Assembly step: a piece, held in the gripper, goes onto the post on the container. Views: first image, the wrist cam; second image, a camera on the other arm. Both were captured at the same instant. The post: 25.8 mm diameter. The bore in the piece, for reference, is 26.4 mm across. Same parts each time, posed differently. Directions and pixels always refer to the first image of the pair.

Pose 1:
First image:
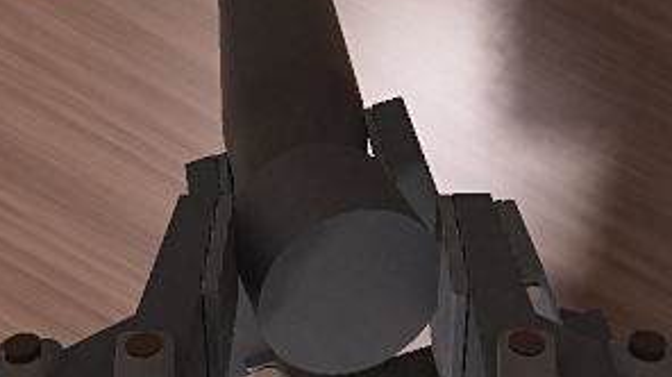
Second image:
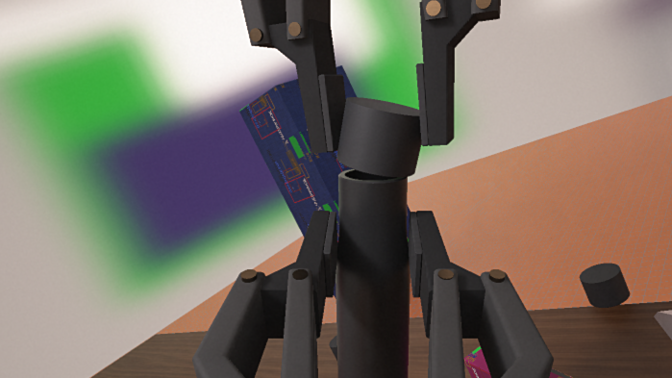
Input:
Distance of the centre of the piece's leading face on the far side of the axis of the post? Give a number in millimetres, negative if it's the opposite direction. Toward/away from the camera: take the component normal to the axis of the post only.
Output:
-3.0
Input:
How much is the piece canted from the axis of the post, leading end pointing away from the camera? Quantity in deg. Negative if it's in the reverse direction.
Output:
-2
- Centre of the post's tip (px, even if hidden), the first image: [310, 227]

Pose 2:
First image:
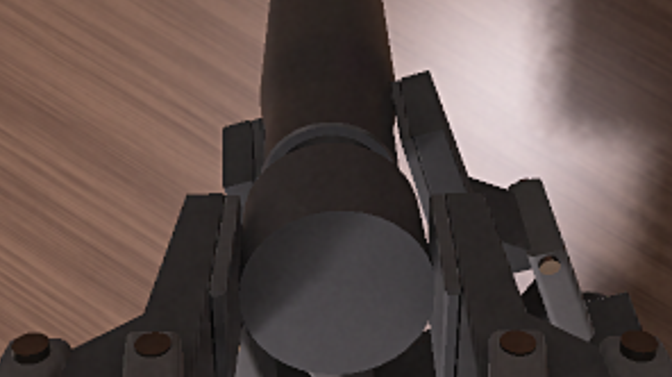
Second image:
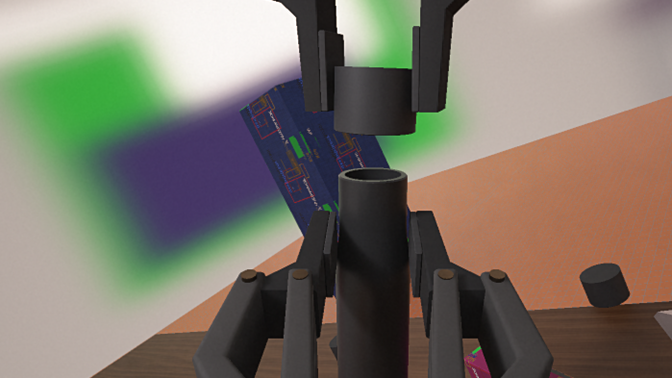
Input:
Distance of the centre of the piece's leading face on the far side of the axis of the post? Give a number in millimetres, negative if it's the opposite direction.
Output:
-2.4
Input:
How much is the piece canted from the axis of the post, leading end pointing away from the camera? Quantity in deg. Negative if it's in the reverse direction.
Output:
0
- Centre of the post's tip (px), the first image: [330, 186]
